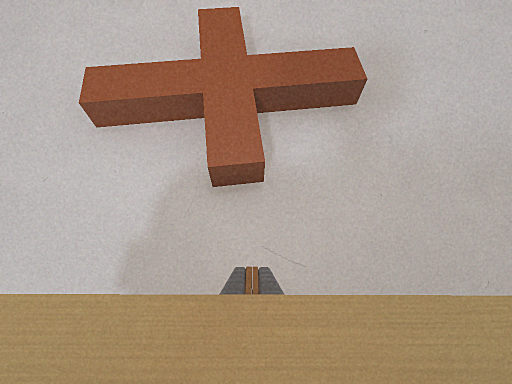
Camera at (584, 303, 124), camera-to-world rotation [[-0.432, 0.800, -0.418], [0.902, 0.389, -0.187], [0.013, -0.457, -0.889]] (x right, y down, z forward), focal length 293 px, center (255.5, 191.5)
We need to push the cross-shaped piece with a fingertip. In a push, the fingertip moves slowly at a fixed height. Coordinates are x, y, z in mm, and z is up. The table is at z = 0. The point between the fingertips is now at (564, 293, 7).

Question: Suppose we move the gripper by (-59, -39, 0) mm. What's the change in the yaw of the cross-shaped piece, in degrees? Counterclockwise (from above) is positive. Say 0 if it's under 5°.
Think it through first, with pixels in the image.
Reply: The push goes from (252, 277) to (232, 134).
In the image, it goes mostly up.
The center of mass is at (227, 86).
The push's line passes through the center of mass.
Pushing up, through the center of mass, slides it with almost no turn.
Answer: 0

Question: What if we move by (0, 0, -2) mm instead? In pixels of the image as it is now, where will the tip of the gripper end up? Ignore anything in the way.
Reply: (252, 278)

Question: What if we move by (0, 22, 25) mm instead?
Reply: (317, 293)

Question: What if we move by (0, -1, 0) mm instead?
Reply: (248, 276)

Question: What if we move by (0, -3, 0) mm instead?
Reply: (246, 274)

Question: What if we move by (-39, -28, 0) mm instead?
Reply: (235, 173)
